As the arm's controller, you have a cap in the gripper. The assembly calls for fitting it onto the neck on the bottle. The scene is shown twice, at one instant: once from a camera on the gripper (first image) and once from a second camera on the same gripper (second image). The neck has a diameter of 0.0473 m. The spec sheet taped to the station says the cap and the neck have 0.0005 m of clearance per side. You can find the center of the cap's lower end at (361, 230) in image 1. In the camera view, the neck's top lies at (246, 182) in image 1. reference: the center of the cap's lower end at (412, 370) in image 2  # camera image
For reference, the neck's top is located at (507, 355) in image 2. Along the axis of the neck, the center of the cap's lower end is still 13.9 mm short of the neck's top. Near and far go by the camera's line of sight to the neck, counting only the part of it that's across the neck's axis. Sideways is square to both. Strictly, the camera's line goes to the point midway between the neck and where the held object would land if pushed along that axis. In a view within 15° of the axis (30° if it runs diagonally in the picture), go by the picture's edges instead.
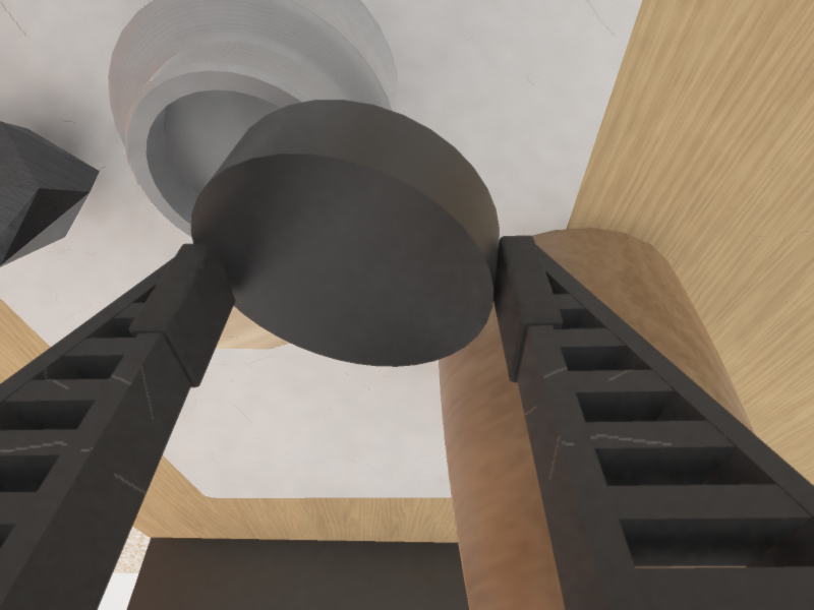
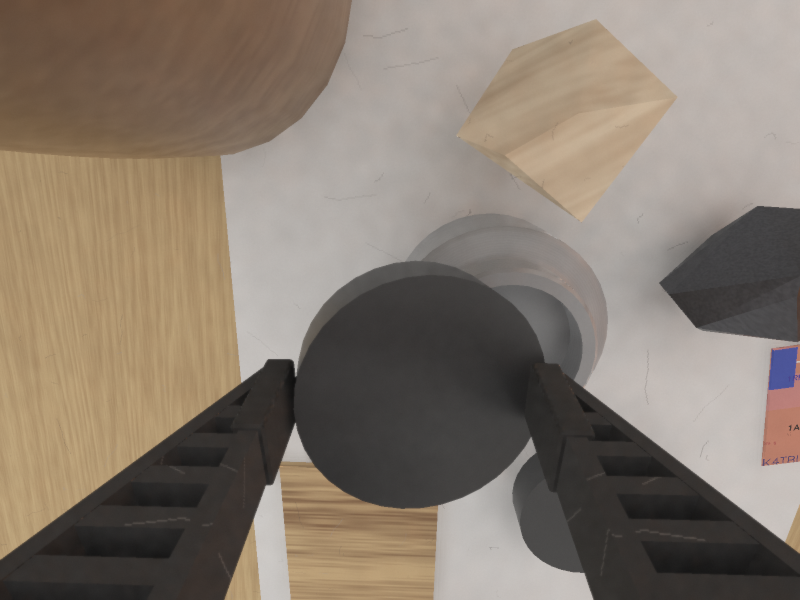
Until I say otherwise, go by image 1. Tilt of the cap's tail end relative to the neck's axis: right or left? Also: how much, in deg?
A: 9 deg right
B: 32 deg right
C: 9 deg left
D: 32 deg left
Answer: C

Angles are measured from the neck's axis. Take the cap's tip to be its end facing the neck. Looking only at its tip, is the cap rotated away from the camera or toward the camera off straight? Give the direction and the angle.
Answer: Toward the camera, 6°

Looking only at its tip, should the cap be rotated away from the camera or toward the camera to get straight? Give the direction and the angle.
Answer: Away from the camera, 6°

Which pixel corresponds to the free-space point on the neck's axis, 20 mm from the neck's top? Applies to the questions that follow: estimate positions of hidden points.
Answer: (220, 246)

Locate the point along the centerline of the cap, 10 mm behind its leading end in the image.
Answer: (347, 268)

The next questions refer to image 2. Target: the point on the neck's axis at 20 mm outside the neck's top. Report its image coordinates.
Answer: (525, 394)

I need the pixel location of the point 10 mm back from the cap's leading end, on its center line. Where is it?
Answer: (421, 390)

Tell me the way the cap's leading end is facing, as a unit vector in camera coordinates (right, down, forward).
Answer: [-0.16, -0.27, 0.95]

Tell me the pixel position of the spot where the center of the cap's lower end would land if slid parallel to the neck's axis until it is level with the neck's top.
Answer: (412, 346)

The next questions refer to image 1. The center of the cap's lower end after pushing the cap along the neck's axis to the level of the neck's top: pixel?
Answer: (366, 188)

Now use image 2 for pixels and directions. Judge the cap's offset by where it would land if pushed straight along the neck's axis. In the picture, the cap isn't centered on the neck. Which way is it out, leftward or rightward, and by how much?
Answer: Leftward, 23.8 mm

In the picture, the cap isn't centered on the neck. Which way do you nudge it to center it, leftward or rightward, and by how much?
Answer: Rightward, 23.8 mm
